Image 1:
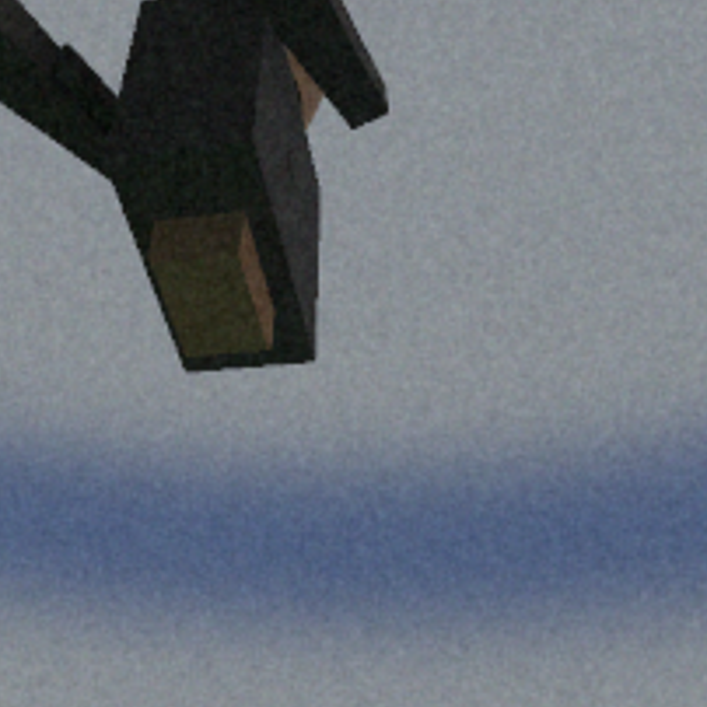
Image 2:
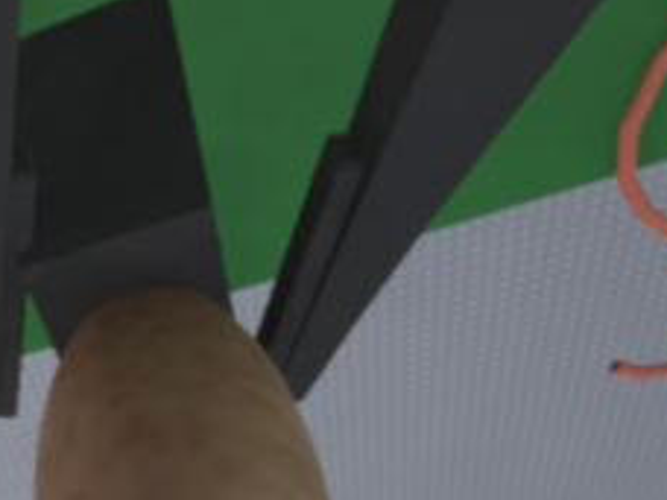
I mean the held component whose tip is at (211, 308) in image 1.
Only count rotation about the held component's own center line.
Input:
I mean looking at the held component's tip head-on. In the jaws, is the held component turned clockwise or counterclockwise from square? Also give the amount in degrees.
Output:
clockwise, 22°
